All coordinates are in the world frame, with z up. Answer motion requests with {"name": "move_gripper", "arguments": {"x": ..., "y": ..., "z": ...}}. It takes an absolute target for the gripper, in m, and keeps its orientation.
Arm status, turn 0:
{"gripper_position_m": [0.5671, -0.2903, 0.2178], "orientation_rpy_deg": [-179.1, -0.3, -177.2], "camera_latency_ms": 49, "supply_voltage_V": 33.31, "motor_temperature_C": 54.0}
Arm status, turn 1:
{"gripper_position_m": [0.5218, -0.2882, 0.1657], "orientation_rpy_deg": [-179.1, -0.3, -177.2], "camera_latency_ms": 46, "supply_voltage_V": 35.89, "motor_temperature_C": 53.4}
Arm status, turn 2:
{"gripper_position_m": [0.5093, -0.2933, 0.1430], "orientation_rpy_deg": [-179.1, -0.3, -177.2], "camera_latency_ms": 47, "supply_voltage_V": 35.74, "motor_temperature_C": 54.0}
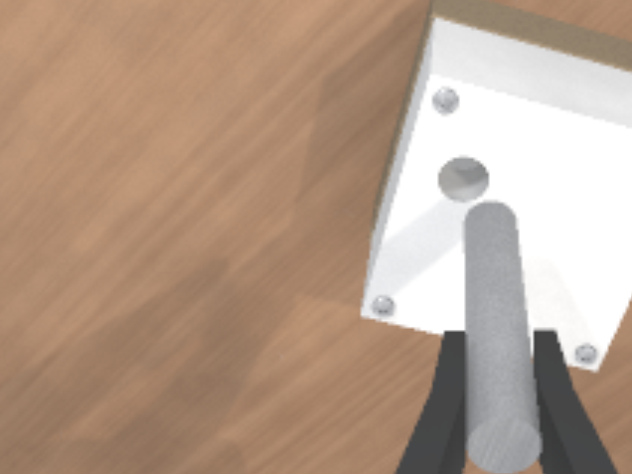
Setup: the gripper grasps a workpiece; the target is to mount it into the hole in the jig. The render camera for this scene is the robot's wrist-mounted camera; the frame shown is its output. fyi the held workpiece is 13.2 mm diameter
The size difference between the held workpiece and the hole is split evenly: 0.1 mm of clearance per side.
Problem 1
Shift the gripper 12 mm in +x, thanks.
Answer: {"name": "move_gripper", "arguments": {"x": 0.5213, "y": -0.2933, "z": 0.1430}}
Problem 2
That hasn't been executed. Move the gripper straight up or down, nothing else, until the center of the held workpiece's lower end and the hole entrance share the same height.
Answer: {"name": "move_gripper", "arguments": {"x": 0.5093, "y": -0.2933, "z": 0.1253}}
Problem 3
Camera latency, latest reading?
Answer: 47 ms
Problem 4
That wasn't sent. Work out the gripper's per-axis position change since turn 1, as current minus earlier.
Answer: [-0.0125, -0.0051, -0.0227]
